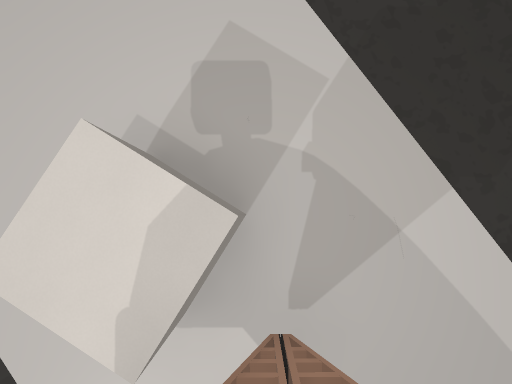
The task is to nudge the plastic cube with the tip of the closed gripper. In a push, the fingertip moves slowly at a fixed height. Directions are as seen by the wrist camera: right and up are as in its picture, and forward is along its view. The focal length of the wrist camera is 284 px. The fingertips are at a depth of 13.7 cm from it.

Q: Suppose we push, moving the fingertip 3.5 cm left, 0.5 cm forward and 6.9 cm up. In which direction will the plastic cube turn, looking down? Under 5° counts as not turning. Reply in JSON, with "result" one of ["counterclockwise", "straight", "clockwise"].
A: {"result": "counterclockwise"}

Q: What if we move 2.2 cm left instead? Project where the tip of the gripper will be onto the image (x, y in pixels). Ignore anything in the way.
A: [235, 343]
